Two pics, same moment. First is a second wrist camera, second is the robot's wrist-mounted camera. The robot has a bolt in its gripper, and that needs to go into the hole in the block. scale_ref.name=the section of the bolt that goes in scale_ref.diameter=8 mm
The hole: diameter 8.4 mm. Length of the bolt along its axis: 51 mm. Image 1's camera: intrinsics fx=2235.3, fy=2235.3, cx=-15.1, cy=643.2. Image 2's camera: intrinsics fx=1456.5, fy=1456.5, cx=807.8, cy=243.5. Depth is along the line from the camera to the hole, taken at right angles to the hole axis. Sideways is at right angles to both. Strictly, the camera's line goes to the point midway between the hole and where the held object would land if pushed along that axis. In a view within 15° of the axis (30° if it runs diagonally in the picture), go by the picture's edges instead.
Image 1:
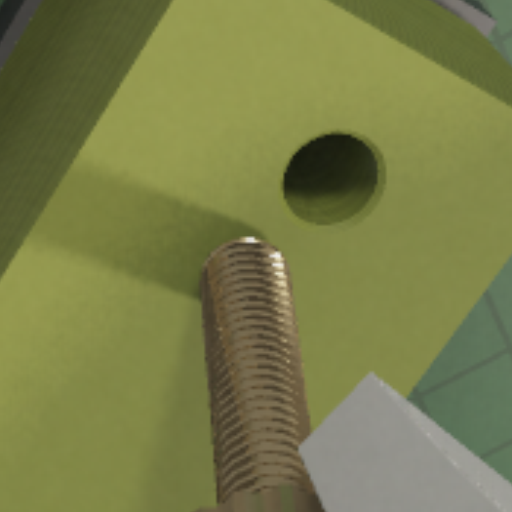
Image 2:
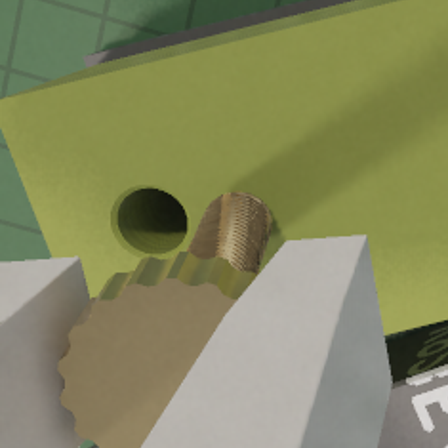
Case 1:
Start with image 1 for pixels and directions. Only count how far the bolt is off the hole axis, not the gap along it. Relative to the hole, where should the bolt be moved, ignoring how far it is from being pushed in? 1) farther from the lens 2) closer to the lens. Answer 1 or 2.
2
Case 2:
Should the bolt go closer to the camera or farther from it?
Closer
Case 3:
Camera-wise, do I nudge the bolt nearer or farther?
nearer
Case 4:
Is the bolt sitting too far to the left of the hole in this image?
Yes
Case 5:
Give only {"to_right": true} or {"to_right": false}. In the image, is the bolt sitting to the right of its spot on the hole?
{"to_right": false}
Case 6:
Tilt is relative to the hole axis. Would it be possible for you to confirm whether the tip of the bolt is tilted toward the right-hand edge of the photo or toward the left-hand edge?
It is tilted toward the right-hand edge.
